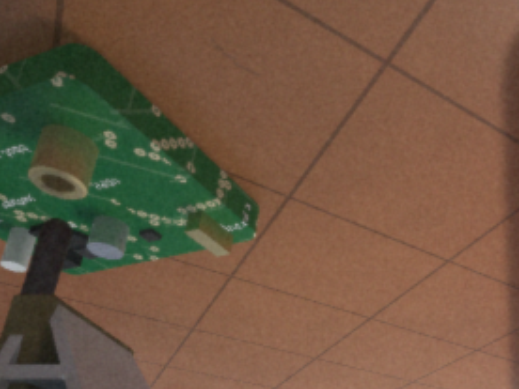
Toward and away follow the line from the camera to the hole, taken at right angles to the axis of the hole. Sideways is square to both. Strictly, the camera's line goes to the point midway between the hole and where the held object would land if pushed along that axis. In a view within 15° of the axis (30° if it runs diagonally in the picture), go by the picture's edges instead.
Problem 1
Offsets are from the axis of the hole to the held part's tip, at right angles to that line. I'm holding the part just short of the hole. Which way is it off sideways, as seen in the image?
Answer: Right.
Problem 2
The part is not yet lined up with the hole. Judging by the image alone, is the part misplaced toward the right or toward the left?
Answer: Toward the right
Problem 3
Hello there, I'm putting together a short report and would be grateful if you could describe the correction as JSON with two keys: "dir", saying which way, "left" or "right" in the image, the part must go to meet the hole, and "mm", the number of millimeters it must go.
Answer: {"dir": "left", "mm": 2}
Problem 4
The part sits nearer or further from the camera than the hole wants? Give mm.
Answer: Further, 2 mm.
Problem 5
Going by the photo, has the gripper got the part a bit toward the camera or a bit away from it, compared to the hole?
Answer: A bit away from the camera, 2 mm.
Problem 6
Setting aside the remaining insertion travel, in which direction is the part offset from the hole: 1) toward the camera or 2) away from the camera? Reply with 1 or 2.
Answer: 2
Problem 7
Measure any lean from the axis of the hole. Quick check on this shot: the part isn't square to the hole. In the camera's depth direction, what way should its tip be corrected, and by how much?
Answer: Away from the camera, 10°
